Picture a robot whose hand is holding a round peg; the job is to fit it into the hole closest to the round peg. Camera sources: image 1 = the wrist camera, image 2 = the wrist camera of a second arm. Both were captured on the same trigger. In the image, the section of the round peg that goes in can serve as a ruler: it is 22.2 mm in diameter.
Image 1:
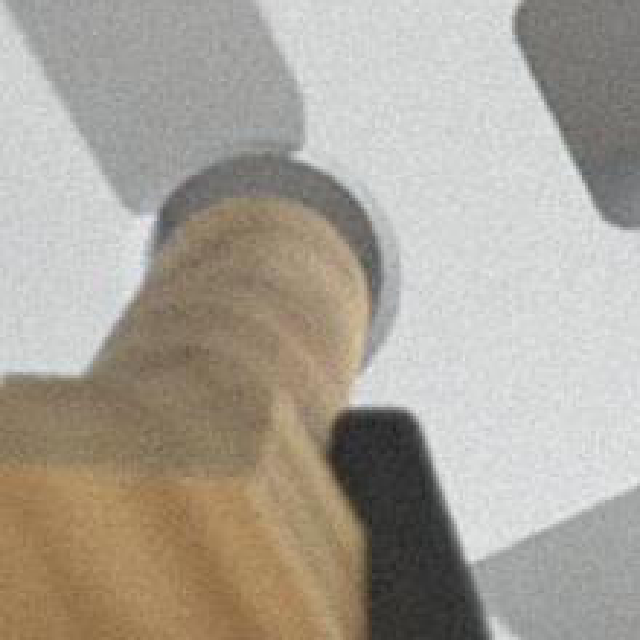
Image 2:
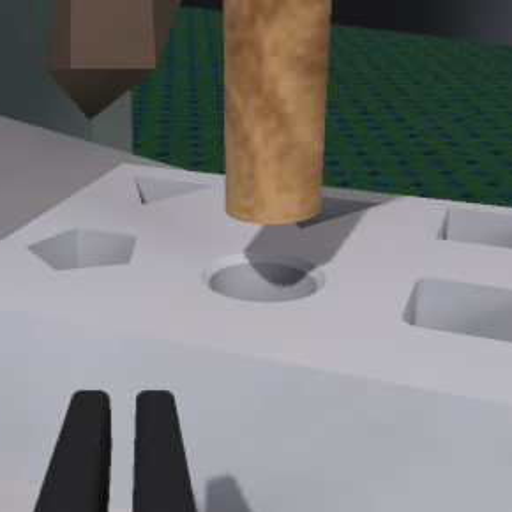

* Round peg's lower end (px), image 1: (257, 304)
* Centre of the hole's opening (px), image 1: (261, 279)
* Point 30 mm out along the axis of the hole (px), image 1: (248, 356)
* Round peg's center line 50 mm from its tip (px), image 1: (191, 472)
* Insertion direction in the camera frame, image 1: [0.05, -0.34, 0.94]
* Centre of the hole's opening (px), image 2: (263, 275)
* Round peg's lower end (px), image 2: (272, 209)
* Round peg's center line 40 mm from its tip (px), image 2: (276, 21)
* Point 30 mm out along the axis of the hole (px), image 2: (271, 151)
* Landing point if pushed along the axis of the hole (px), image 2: (267, 274)
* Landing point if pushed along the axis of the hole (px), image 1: (263, 266)

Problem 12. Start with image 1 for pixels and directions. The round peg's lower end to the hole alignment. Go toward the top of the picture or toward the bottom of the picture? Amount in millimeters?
Down, 1.4 mm

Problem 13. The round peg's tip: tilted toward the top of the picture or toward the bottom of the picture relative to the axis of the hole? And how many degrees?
Up, 0.3°

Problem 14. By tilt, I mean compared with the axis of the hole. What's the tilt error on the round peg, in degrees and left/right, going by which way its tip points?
3.4° right

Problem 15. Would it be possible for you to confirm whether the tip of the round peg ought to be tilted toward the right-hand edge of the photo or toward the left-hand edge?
It ought to be tilted toward the left-hand edge.

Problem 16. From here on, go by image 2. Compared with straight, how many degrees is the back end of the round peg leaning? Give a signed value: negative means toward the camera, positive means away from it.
+2.1°

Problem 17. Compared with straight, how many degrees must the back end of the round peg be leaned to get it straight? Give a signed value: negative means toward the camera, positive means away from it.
-2.1°

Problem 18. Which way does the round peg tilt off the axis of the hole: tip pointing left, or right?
Right

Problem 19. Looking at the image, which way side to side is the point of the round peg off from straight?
Right
